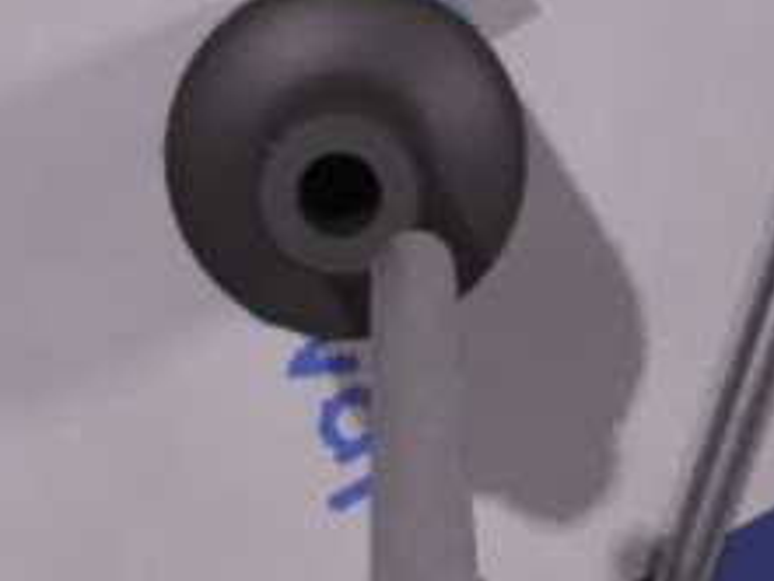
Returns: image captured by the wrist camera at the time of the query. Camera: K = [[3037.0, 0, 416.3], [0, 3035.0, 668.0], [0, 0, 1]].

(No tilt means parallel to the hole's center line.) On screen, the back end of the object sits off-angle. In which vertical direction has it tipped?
Down
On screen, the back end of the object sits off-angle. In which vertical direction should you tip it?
Up
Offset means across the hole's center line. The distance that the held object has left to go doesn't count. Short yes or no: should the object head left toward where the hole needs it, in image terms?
Yes
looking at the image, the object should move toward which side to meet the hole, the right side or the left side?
the left side
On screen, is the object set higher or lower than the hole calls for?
lower
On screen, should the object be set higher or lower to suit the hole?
higher
